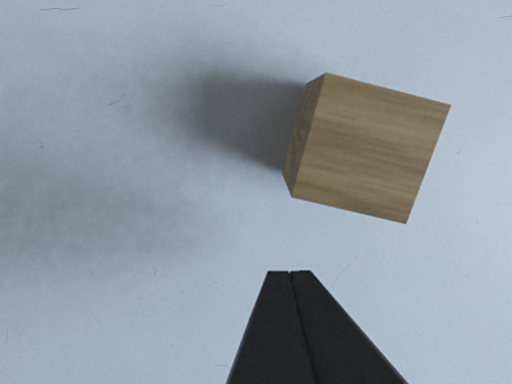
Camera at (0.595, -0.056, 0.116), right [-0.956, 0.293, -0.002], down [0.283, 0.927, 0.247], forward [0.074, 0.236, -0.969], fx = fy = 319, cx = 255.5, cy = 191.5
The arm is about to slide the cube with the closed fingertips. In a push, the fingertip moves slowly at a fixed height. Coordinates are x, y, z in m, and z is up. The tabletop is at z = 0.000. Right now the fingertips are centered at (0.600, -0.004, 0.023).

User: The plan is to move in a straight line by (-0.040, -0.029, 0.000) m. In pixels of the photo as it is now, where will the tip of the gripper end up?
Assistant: (395, 155)

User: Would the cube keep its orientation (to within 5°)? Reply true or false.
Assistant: false

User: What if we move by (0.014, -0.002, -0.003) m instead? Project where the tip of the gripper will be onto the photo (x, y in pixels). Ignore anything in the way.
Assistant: (246, 279)
